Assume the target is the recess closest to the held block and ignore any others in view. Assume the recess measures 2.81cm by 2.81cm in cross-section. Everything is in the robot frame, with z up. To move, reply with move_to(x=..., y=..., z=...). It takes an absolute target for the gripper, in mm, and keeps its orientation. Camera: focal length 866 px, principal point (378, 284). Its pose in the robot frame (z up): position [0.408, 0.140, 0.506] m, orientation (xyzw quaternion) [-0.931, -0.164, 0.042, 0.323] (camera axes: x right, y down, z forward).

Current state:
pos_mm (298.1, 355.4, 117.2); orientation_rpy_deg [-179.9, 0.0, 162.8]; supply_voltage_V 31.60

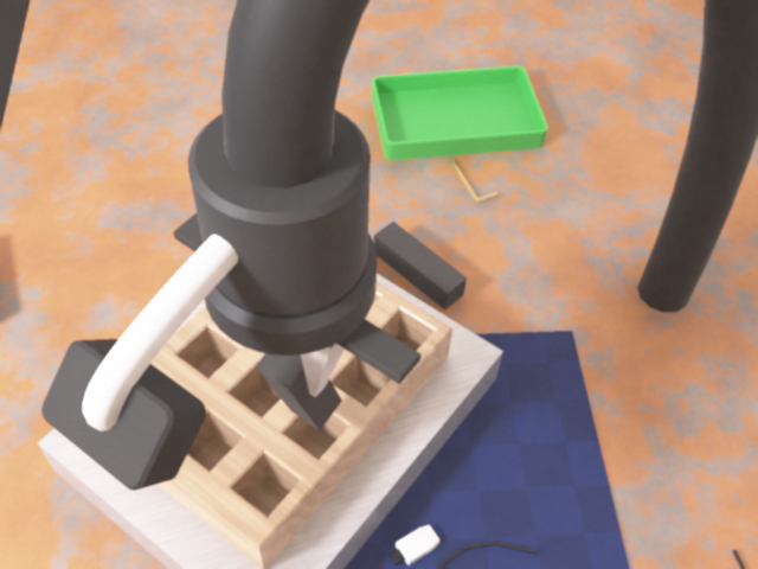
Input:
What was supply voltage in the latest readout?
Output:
31.60 V
